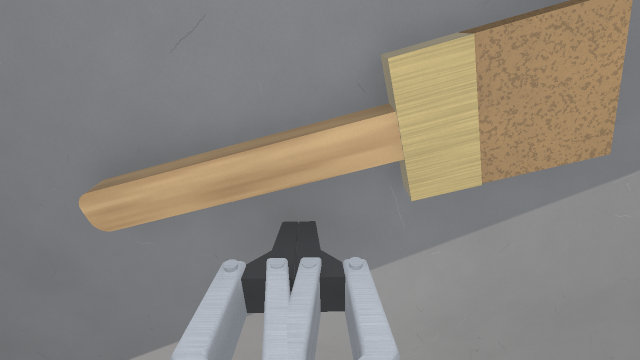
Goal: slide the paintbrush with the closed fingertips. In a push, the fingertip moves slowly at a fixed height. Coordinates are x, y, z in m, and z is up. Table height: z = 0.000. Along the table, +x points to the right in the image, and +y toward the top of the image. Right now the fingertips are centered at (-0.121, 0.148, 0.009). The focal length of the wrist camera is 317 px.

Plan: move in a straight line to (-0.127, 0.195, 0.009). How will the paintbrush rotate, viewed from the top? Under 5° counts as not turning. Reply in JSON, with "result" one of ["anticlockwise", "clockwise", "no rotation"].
{"result": "clockwise"}

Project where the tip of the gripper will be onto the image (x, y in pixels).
(278, 127)

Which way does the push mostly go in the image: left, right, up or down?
up

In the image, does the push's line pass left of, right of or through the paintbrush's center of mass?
Left of it
